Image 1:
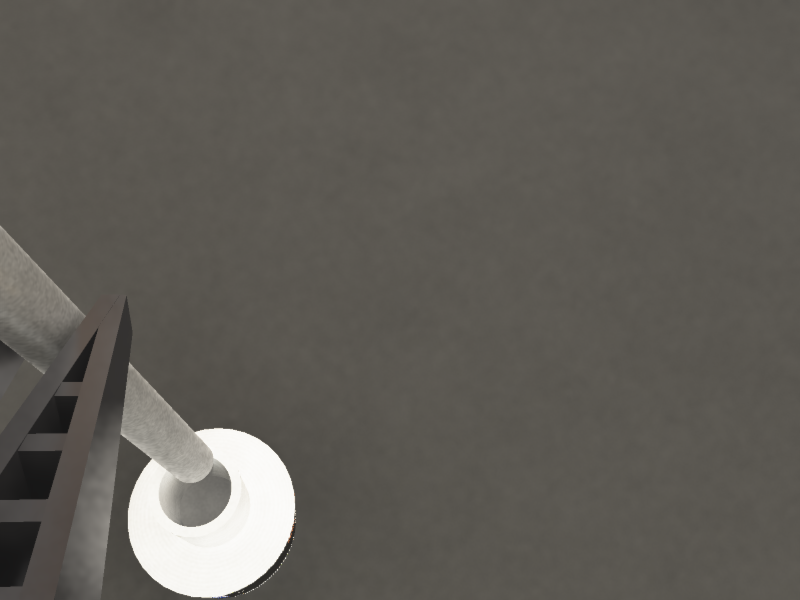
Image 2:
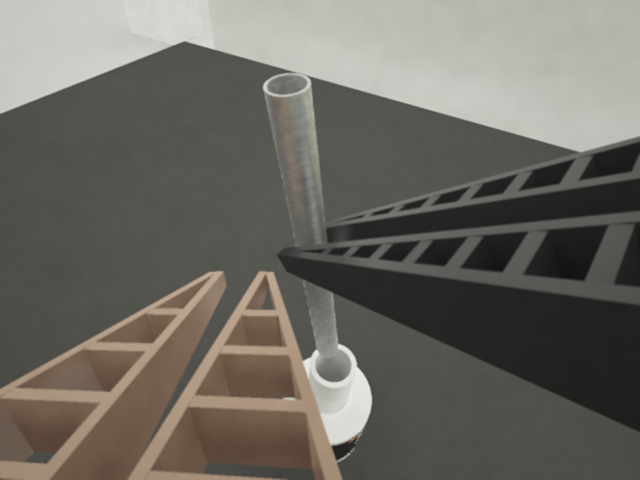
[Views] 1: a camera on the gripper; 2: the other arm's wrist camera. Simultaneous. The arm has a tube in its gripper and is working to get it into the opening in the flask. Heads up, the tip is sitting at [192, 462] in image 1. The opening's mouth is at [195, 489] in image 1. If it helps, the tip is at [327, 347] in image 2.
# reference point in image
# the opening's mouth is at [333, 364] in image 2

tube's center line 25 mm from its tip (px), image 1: [155, 428]
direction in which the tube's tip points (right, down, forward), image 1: [0.01, 0.46, 0.89]
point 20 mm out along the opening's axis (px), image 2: [337, 341]
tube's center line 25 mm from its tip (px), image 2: [323, 318]
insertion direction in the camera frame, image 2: [-0.08, 0.69, 0.72]
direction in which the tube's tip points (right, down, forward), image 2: [0.06, 0.65, 0.76]
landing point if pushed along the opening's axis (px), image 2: [325, 357]
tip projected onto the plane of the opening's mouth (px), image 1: [198, 469]
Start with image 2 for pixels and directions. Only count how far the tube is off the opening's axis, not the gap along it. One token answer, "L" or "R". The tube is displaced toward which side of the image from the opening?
L
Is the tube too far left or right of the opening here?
left
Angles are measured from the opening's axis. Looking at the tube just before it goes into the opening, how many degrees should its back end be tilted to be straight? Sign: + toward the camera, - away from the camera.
-4.8°
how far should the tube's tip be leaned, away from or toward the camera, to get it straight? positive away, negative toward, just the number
-4.8°
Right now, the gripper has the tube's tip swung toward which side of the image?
Right
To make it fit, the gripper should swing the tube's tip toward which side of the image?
Left
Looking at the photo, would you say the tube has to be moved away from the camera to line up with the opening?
No
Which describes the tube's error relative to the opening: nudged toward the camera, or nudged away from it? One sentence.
It's nudged away from the camera.
